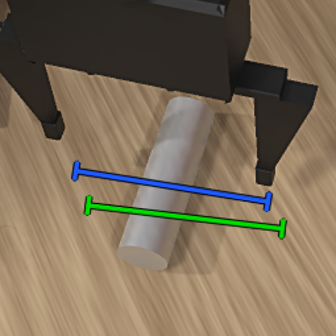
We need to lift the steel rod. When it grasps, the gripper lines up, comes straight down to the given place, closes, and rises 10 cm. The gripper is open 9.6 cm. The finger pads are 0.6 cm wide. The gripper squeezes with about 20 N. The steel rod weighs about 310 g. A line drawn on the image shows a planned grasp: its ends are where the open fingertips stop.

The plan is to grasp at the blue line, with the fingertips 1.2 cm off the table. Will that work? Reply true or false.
true
